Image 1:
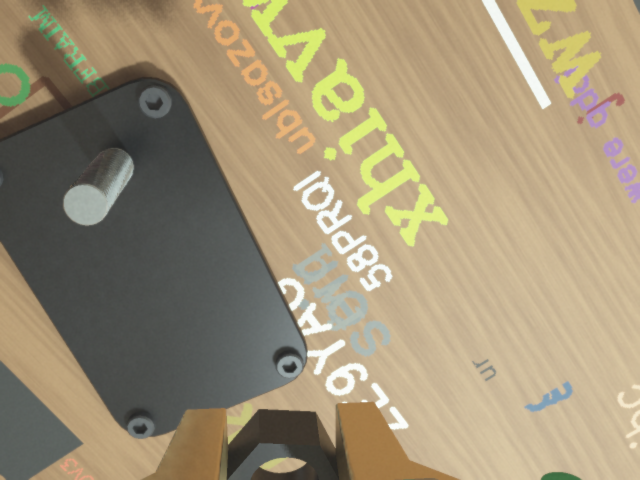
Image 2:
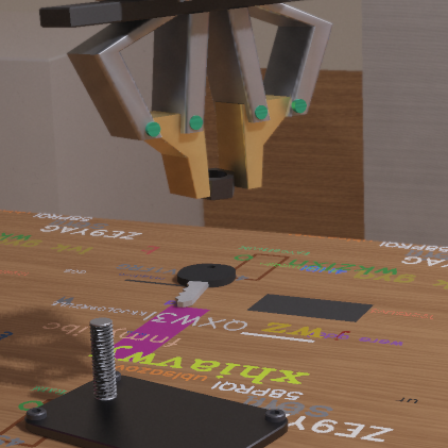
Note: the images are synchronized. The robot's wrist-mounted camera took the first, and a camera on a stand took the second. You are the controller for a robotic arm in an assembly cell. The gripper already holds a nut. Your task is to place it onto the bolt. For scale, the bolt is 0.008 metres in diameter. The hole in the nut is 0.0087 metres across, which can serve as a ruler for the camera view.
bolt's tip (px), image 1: (85, 205)
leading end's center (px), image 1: (282, 447)
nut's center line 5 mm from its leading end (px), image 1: (283, 474)
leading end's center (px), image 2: (213, 194)
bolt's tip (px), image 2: (100, 321)
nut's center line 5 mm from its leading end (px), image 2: (213, 179)
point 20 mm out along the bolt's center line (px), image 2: (97, 263)
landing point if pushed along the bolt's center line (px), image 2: (218, 317)
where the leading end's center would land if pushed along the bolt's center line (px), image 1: (277, 307)
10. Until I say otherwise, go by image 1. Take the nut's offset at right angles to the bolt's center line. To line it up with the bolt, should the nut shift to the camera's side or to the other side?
the camera's side
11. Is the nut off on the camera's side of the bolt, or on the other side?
the other side
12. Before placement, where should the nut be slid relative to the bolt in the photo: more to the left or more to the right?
It should be slid more to the left.
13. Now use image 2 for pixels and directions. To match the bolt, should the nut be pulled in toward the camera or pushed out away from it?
Pushed out
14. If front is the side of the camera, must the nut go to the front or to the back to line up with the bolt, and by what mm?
To the back, 2.7 mm.
